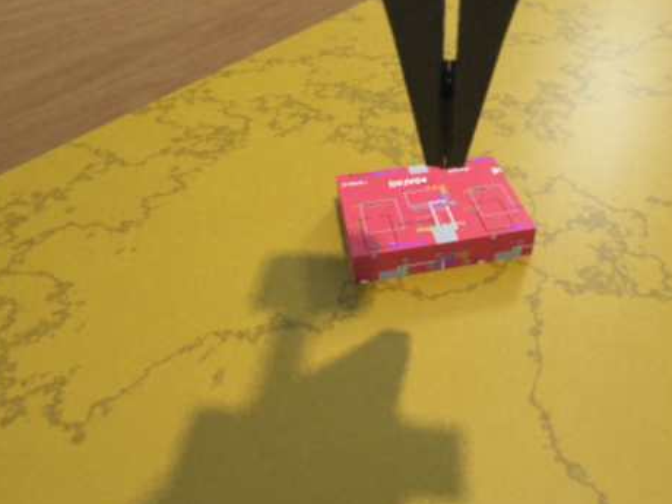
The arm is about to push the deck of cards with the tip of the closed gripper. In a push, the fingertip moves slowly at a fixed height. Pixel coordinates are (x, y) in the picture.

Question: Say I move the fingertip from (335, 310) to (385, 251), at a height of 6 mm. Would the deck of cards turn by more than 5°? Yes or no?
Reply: Yes
